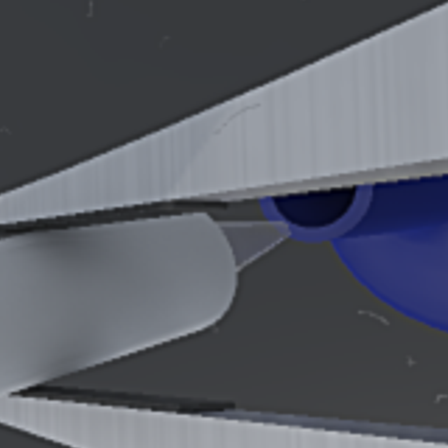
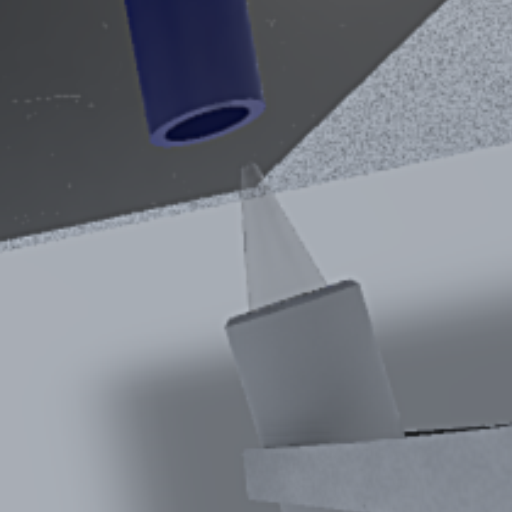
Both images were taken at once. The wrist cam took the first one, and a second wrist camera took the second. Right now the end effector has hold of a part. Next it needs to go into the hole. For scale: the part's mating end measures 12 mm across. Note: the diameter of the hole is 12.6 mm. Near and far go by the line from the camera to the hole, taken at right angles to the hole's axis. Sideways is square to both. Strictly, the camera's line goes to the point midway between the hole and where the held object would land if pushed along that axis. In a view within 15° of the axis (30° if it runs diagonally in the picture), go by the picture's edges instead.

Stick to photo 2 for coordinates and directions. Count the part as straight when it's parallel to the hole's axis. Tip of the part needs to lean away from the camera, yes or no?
Yes
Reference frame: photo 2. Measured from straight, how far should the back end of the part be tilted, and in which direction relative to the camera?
5.1°, toward the camera
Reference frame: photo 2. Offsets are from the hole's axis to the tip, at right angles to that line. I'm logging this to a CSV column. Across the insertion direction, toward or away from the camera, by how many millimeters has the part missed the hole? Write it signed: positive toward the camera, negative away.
-4
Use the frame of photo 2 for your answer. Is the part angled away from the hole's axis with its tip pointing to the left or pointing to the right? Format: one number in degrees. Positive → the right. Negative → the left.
-6.3
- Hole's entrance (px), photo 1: (312, 187)
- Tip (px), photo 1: (281, 230)
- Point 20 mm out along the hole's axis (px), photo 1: (212, 196)
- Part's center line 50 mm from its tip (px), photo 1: (18, 310)
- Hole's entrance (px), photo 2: (206, 124)
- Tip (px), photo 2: (246, 165)
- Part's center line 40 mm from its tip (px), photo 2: (321, 410)
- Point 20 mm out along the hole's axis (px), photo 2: (230, 254)
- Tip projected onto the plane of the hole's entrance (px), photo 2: (238, 122)
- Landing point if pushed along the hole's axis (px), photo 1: (314, 226)
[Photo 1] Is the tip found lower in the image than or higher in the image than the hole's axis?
Lower
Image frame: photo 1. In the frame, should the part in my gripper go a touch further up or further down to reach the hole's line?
up
